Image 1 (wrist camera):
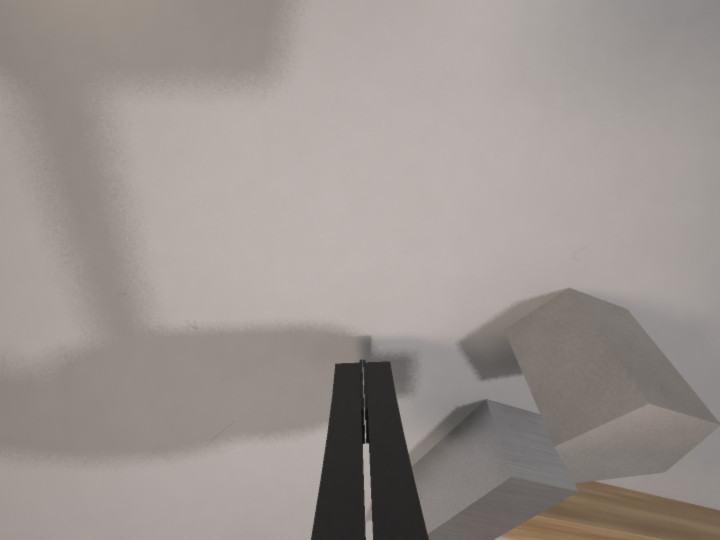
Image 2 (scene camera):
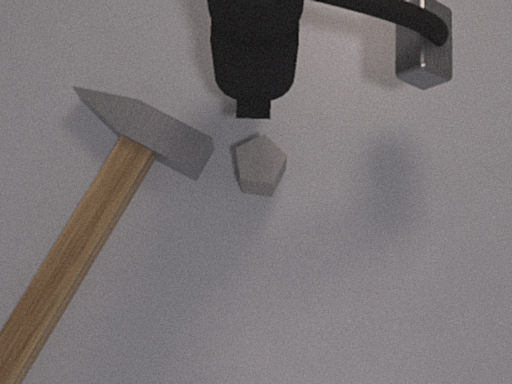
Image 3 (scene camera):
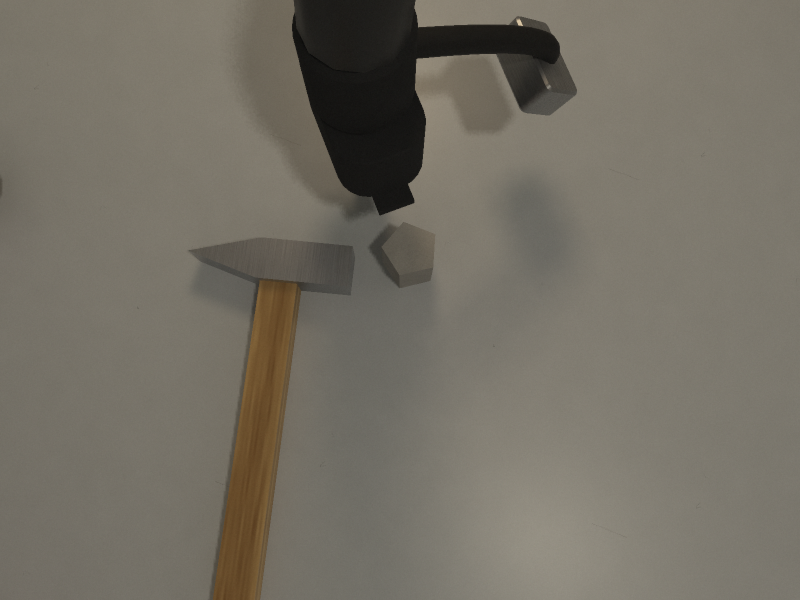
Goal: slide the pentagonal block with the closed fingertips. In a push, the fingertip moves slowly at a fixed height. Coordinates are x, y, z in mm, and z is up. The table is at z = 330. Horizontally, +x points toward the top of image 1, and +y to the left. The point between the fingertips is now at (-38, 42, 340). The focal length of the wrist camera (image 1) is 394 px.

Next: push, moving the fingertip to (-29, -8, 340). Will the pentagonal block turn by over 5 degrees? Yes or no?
Yes

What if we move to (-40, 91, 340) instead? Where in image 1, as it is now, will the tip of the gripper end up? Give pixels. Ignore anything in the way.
(197, 387)
